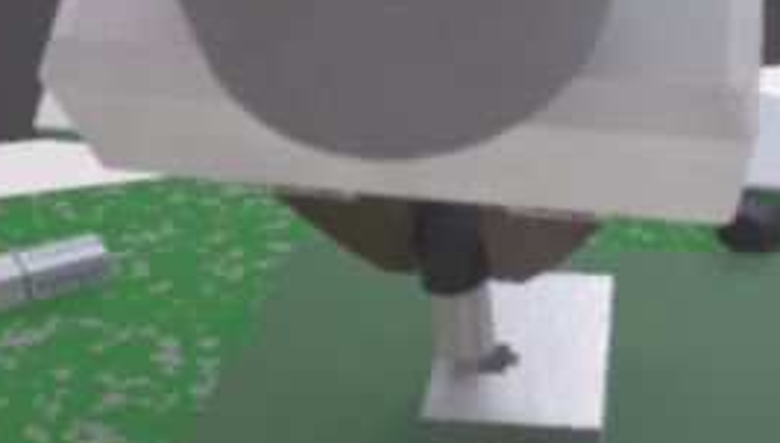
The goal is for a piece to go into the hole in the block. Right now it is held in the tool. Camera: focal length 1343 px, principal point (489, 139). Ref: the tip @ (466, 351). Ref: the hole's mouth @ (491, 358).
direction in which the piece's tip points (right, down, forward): [0.10, 0.96, 0.25]
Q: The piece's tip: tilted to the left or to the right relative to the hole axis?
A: right
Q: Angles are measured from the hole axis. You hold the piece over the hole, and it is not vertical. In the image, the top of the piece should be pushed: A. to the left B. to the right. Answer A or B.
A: B
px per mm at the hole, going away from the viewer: 2.6
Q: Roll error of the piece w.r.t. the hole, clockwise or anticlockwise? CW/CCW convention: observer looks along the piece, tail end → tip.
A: clockwise
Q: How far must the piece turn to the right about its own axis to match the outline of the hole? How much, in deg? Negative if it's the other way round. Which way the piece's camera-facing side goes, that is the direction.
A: 22
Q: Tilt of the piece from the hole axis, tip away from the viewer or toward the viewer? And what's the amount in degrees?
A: 8 degrees toward
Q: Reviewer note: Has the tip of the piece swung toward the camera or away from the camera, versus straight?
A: The tip has swung 8° toward the camera.
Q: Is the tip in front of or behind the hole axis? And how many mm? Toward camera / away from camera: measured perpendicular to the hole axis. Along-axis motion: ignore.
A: 2 mm behind
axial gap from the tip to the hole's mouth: 1 mm
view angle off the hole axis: 59 degrees
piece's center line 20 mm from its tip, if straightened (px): (464, 263)
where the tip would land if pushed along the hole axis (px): (466, 355)
